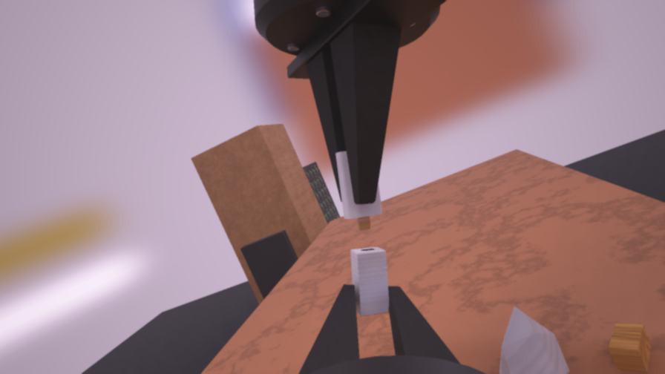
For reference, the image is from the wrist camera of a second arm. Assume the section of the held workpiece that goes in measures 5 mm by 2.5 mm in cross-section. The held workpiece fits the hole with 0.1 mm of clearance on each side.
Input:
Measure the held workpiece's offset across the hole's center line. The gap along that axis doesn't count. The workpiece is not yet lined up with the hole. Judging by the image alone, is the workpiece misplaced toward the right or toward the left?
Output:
Toward the left

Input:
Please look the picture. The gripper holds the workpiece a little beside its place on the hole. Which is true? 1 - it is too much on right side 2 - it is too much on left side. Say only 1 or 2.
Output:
2

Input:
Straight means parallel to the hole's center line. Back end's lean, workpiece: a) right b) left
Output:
b

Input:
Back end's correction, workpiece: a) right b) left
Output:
a
